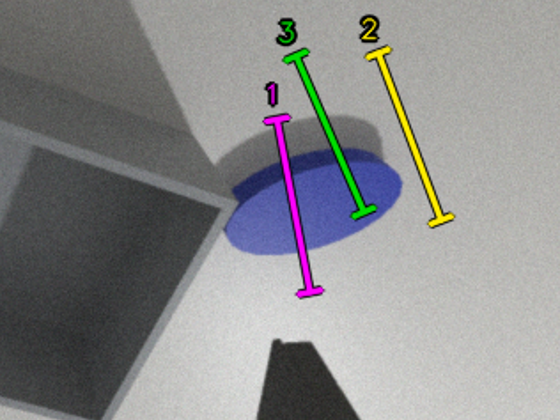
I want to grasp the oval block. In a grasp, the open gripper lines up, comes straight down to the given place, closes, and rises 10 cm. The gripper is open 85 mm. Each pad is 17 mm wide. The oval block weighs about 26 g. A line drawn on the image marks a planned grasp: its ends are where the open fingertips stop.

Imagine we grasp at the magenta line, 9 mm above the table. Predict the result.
It's held firmly, and lifts cleanly.
